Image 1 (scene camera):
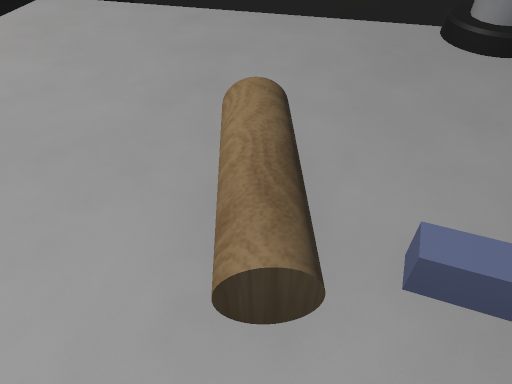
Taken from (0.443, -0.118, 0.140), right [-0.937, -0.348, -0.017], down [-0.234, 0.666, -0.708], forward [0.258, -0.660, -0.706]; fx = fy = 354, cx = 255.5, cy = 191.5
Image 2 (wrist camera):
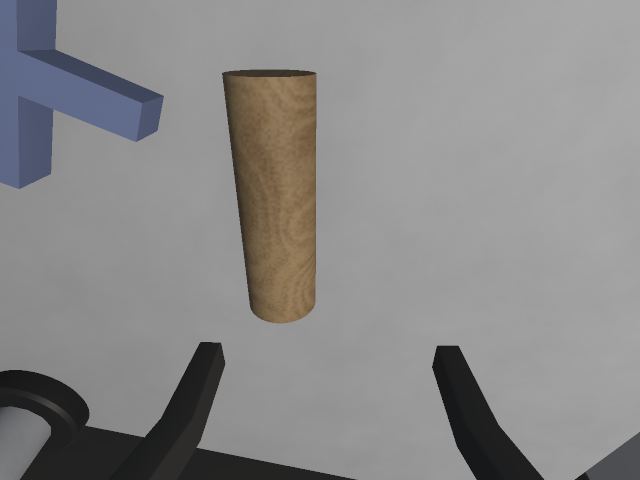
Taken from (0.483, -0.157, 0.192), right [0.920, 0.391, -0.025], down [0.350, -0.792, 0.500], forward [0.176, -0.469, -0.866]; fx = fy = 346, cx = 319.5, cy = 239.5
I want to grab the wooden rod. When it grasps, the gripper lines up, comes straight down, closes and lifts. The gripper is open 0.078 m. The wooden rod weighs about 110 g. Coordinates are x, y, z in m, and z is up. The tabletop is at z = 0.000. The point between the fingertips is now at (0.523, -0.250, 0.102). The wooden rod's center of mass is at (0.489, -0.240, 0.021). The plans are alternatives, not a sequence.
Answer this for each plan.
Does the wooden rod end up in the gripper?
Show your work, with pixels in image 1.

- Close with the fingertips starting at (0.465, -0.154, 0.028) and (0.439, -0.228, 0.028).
Open fingertips: (238, 357) and (359, 209)
Their height above the table: 0.028 m
Way in: clear.
The fingers overlap it by 0.013 m from their tips.
They meet a corner or a slope.
That's too steep for friction to hold.
Answer: No.

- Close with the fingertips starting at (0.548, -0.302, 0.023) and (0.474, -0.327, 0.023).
Open fingertips: (207, 94) and (327, 93)
Their height above the table: 0.023 m
Way in: clear.
Between the pads: nothing. They close 0.006 m to the side of it.
Answer: No.

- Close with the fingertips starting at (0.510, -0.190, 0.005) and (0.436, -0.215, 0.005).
Open fingertips: (177, 263) and (351, 265)
Their height above the table: 0.005 m
Way in: clear.
The fingers overlap it by 0.036 m from their tips.
Width at the pads: 0.042 m
Once gripped, the pads press on it head-on.
Weight: about 110 g
Center of mass: (260, 178), 0.040 m horizontally from the middle of where it's gripped
The pads can hold that.
Answer: Yes.

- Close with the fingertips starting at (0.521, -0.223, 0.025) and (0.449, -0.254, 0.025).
Open fingertips: (184, 179) and (345, 171)
Their height above the table: 0.025 m
Way in: clear.
The fingers overlap it by 0.017 m from their tips.
Width at the pads: 0.040 m
Once gripped, the pads press on it about 15° from head-on.
Weight: about 110 g
Center of mass: (260, 178), 0.003 m horizontally from the middle of where it's gripped
The pads can hold that.
Answer: Yes.

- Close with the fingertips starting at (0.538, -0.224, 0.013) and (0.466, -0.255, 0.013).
Open fingertips: (161, 187) and (310, 180)
Their height above the table: 0.013 m
Way in: clear.
The fingers overlap it by 0.029 m from their tips.
Width at the pads: 0.041 m
Once gripped, the pads press on it head-on.
Weight: about 110 g
Center of mass: (260, 178), 0.005 m horizontally from the middle of where it's gripped
The pads can hold that.
Answer: Yes.

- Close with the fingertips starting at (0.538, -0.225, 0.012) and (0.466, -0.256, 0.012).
Open fingertips: (162, 186) and (311, 179)
Their height above the table: 0.012 m
Way in: clear.
The fingers overlap it by 0.029 m from their tips.
Width at the pads: 0.041 m
Once gripped, the pads press on it head-on.
Weight: about 110 g
Center of mass: (260, 178), 0.006 m horizontally from the middle of where it's gripped
The pads can hold that.
Answer: Yes.
